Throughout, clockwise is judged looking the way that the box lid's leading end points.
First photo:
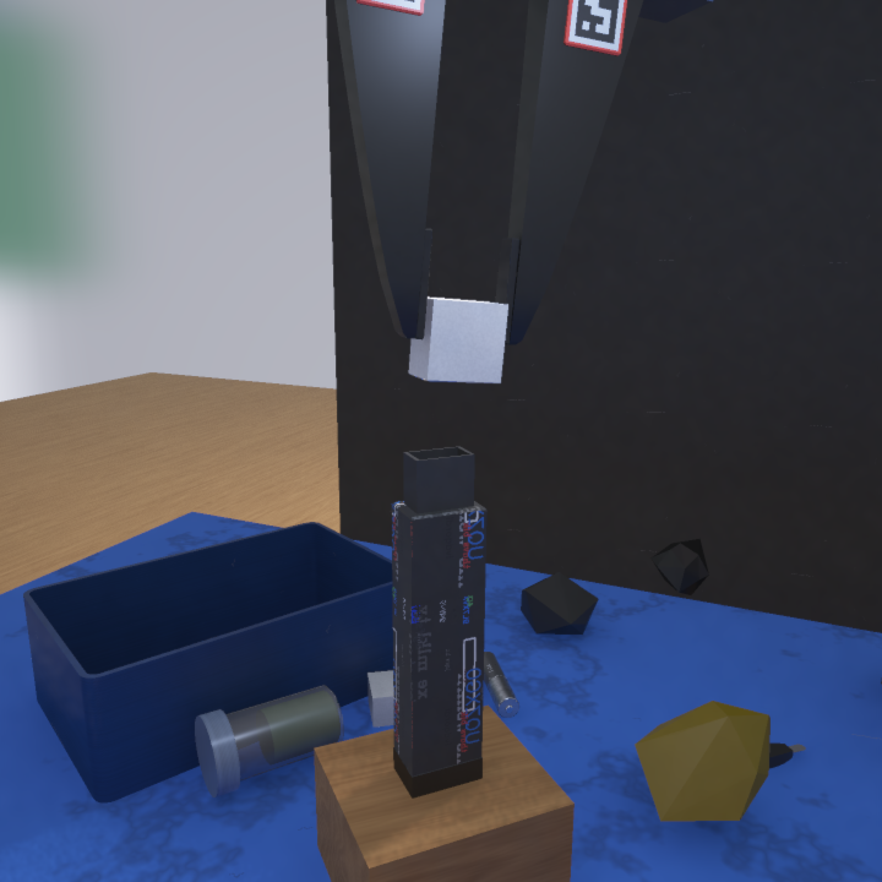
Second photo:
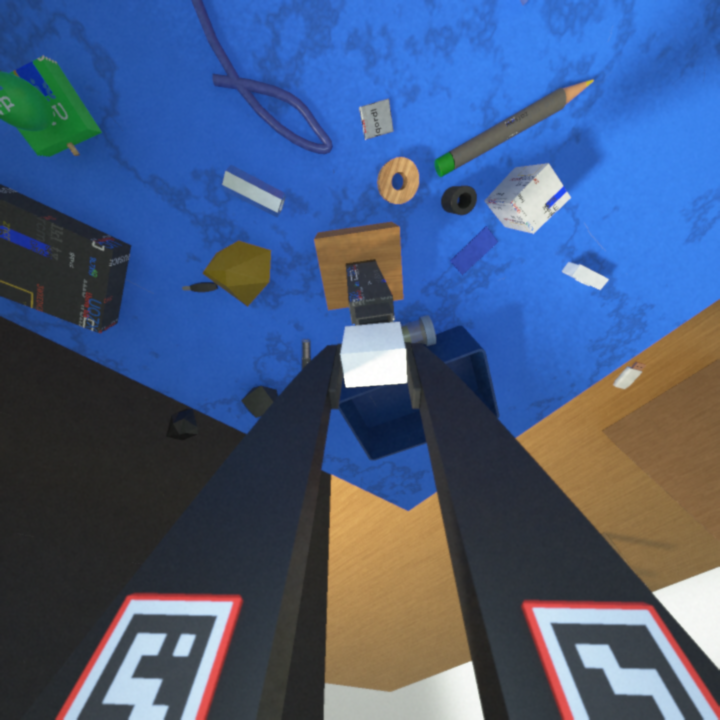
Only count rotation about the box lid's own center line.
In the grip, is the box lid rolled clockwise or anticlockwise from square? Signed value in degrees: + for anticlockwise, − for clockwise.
4
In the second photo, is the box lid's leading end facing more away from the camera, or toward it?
Away
